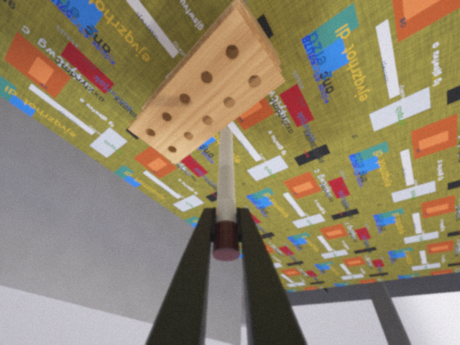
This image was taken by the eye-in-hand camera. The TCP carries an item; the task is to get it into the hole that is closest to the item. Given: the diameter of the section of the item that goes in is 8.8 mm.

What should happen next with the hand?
Swing the item's rear end 4 degrees left and 3 degrees to the far side, pivoting on its leading end. Shift the item 0.5 mm left and 0.6 mm to the far side. Then slide it straight in.
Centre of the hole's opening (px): (228, 102)
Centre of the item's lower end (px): (226, 127)
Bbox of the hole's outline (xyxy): [223, 97, 234, 107]
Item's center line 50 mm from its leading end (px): (226, 172)
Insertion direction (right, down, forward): [0.07, -0.71, 0.70]
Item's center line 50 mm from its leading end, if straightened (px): (220, 175)
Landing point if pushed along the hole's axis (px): (229, 102)
